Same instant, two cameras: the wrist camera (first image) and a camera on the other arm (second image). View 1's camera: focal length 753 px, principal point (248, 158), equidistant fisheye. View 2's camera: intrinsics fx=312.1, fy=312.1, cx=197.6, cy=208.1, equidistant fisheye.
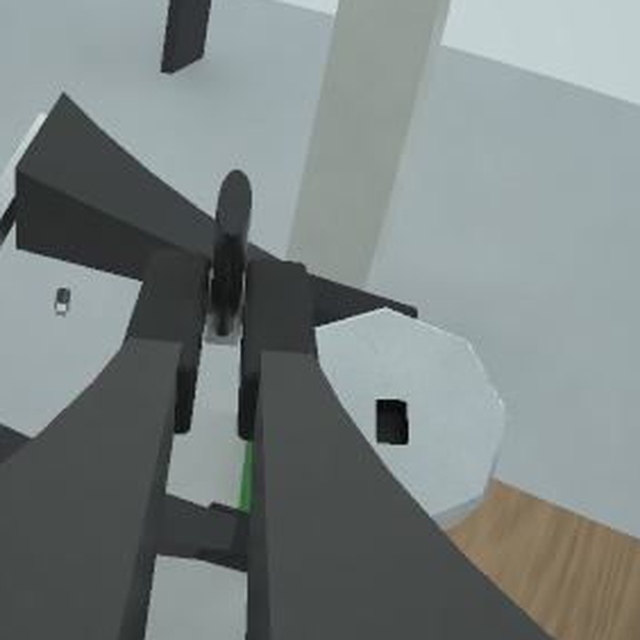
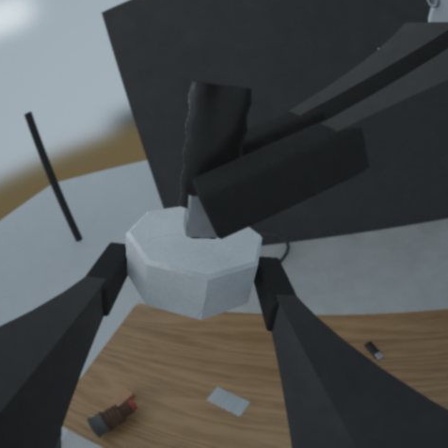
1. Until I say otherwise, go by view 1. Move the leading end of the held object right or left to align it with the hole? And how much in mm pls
right, 31.1 mm
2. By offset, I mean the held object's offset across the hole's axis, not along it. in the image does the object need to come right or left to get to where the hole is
right
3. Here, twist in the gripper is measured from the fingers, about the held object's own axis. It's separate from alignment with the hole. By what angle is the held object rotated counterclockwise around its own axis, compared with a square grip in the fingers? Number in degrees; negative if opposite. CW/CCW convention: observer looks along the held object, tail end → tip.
0
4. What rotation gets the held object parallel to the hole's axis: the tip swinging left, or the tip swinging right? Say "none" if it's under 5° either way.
none
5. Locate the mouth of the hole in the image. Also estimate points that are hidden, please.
(391, 421)
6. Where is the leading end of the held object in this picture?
(223, 323)
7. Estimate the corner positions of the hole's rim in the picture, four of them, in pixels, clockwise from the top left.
(374, 398), (406, 400), (409, 444), (376, 443)
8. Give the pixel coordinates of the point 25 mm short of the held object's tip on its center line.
(232, 223)
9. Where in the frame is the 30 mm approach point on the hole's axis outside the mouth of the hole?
(440, 335)
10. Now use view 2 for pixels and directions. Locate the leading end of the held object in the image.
(203, 231)
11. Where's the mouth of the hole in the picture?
(202, 234)
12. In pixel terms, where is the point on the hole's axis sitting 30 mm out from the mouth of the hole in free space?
(214, 142)
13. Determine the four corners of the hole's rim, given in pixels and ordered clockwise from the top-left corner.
(188, 229), (213, 229), (217, 238), (190, 238)
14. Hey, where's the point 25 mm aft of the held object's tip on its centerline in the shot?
(219, 108)
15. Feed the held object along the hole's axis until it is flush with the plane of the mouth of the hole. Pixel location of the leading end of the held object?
(194, 297)
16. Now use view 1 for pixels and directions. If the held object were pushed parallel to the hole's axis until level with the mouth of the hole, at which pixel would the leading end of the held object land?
(218, 376)
